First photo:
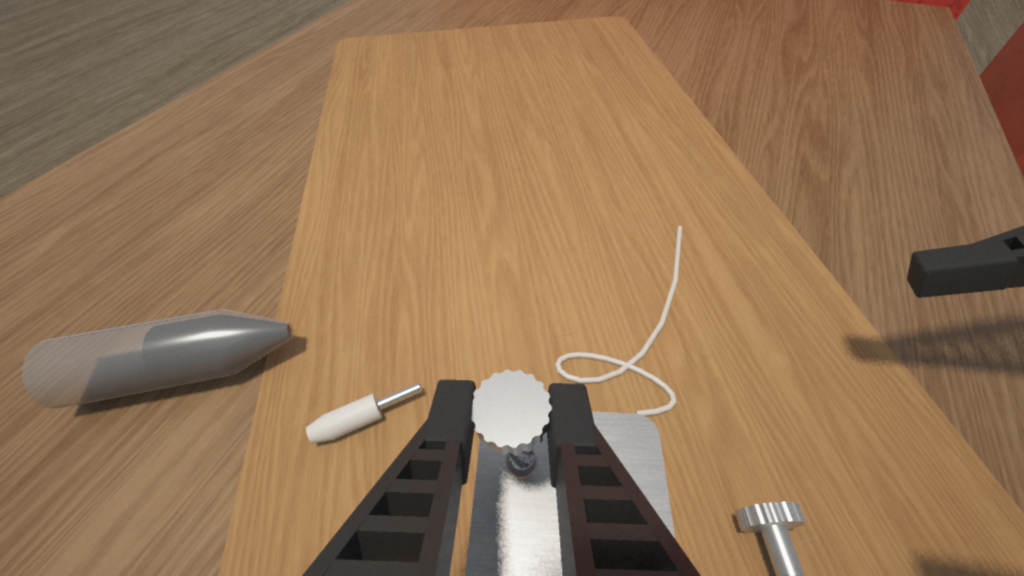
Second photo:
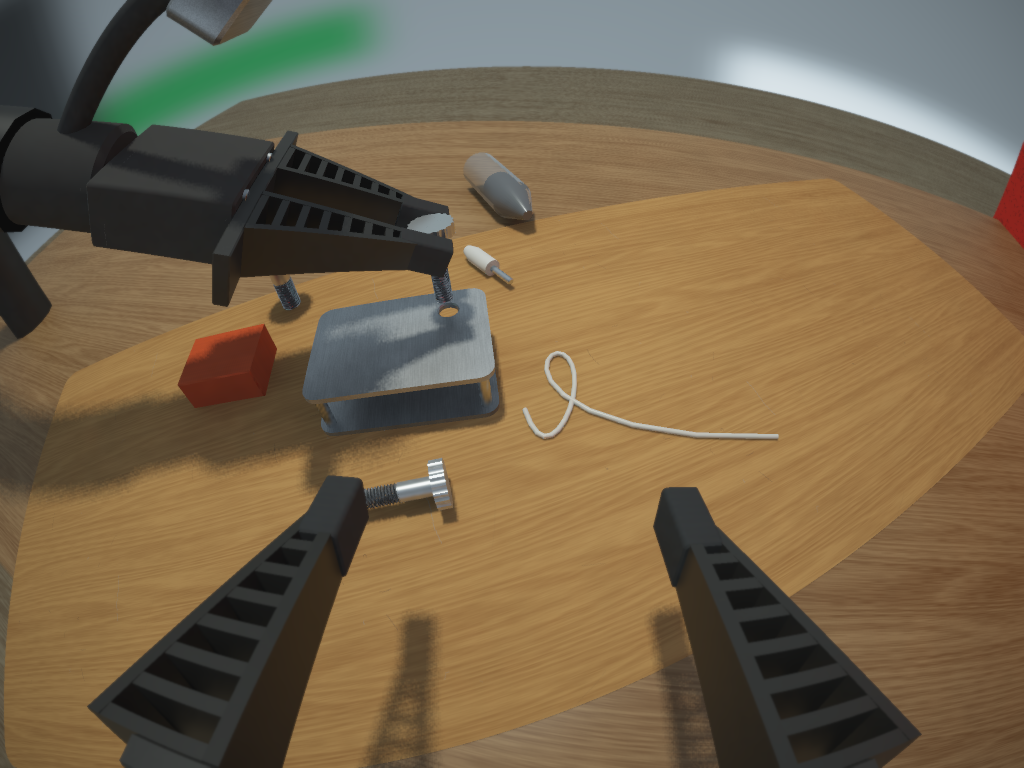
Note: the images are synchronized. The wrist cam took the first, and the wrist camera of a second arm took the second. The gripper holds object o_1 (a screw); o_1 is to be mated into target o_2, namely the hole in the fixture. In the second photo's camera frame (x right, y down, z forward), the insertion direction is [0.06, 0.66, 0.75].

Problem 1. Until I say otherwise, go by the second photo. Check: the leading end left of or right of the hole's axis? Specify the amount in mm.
0.7 mm left
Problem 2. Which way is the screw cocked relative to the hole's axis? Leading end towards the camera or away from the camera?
towards
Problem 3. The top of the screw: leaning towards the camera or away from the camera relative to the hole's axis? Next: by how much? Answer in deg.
4° away
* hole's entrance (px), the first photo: [521, 461]
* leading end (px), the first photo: [521, 456]
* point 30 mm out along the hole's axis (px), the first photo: [521, 425]
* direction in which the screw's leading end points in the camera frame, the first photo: [0.09, 0.62, 0.78]
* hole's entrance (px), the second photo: [448, 309]
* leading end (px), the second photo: [444, 298]
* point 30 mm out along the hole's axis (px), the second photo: [437, 254]
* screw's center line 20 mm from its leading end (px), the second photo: [437, 260]
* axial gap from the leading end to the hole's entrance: 6.5 mm
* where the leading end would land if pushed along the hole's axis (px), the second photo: [446, 310]
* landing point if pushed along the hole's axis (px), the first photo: [521, 463]
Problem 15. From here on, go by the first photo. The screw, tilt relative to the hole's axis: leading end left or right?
right
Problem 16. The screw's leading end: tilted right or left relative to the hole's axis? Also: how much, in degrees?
4° right
